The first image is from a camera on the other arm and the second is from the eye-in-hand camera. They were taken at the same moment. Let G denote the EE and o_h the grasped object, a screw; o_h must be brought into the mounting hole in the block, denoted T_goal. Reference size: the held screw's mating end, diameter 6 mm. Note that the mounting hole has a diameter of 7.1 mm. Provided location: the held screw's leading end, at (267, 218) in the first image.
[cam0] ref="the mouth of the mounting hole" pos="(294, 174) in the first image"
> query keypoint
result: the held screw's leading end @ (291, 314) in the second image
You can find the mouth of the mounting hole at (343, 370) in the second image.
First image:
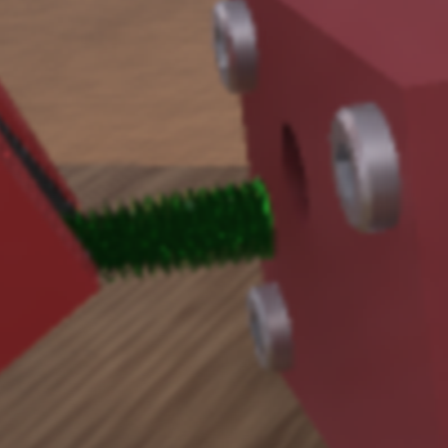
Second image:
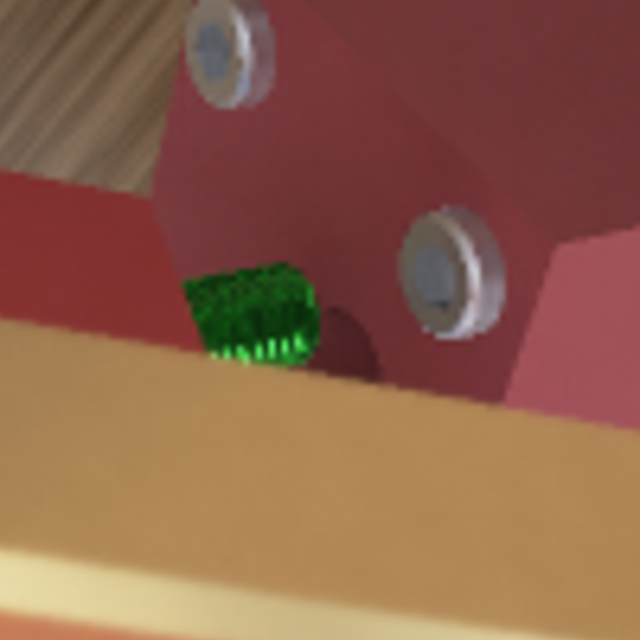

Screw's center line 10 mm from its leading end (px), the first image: (124, 239)

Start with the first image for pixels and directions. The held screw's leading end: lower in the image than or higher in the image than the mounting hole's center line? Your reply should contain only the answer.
Lower

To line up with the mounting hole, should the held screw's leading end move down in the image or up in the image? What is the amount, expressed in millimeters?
3 mm up
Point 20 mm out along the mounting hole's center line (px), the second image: (34, 442)

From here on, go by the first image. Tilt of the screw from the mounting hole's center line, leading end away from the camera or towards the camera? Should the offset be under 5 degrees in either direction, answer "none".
none
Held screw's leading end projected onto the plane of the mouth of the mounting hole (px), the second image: (318, 308)
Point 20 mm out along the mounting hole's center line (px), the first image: (2, 223)
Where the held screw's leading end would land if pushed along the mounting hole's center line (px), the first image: (293, 213)

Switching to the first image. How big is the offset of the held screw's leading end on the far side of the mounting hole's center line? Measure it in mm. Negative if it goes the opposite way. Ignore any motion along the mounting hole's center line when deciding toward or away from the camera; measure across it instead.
3
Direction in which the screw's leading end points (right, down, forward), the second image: [0.81, -0.18, 0.56]
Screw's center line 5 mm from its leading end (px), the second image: (219, 327)

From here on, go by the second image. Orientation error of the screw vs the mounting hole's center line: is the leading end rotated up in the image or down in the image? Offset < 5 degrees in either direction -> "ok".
ok
